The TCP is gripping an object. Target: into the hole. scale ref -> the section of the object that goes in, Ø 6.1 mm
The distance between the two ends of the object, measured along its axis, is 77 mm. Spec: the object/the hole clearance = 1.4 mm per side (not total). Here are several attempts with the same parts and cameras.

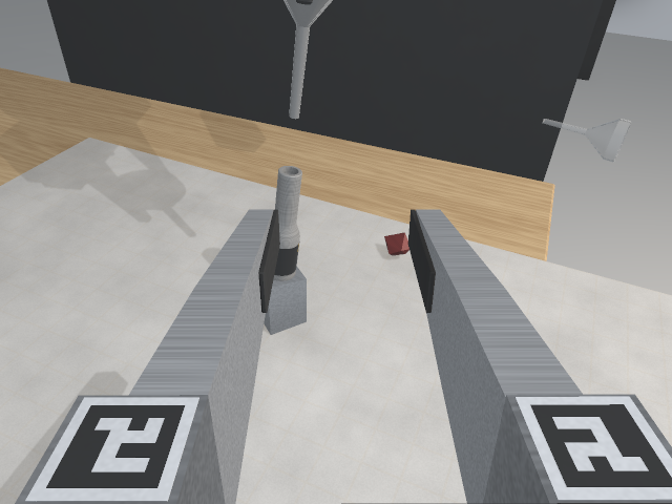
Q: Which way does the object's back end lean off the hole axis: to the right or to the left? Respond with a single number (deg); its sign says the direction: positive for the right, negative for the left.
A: 0

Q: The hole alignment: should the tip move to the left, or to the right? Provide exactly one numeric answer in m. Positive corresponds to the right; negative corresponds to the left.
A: 0.0010
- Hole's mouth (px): [290, 170]

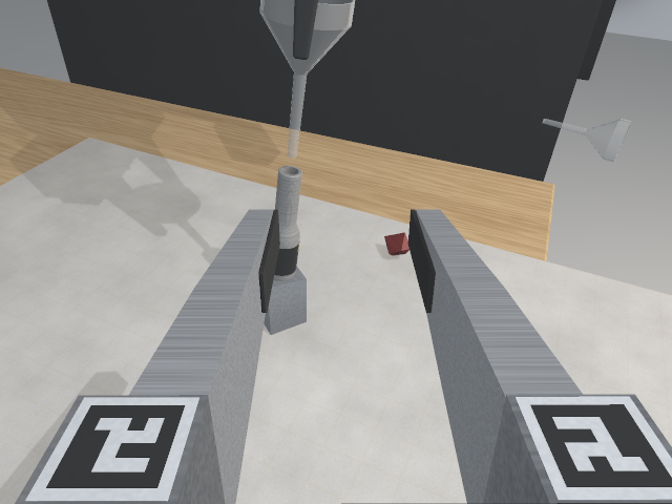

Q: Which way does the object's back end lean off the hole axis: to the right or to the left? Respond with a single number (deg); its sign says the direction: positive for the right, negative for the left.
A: 0

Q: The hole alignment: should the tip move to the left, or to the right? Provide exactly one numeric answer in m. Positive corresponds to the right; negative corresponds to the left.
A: 0.0000
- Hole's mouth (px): [290, 170]

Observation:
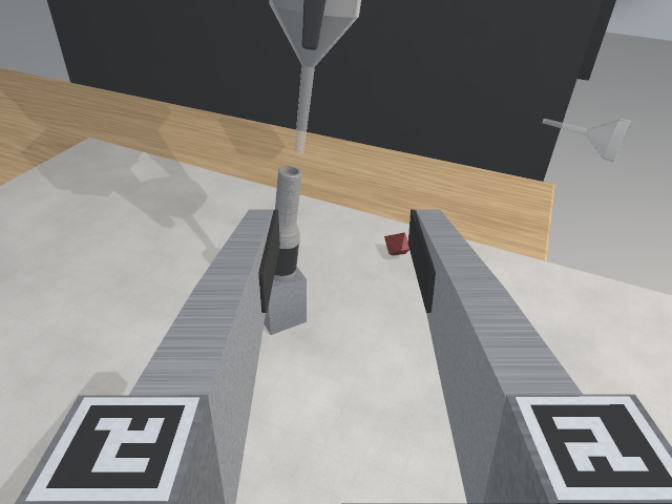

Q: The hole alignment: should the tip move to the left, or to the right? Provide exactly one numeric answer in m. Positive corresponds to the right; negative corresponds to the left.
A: -0.0034
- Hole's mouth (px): [290, 170]

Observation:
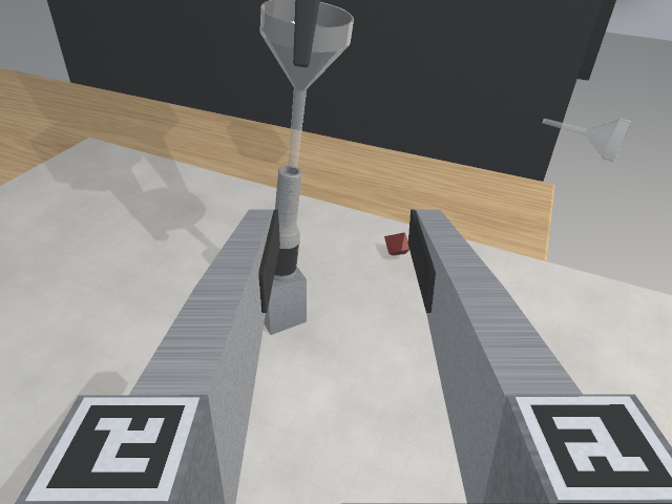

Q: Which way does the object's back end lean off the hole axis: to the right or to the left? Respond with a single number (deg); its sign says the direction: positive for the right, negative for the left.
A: 0

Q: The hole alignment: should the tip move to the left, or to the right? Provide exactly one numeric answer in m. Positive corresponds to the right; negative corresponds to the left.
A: -0.0009
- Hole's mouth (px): [290, 170]

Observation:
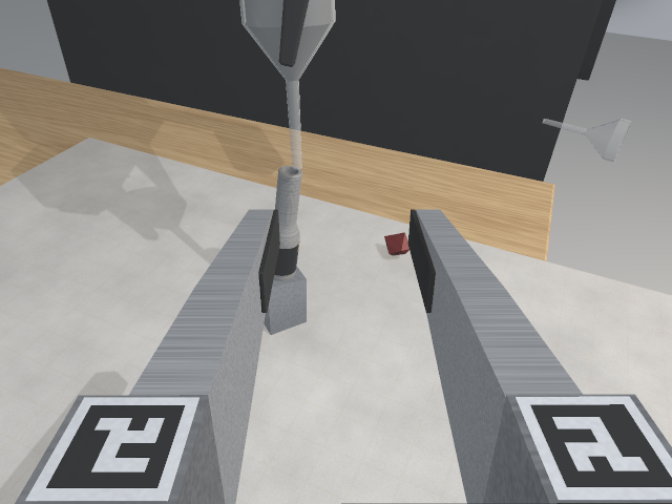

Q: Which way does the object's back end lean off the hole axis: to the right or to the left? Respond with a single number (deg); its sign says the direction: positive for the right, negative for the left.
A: -9

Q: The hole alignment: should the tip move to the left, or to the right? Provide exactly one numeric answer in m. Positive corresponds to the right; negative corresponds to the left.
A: -0.0033
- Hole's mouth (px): [290, 170]
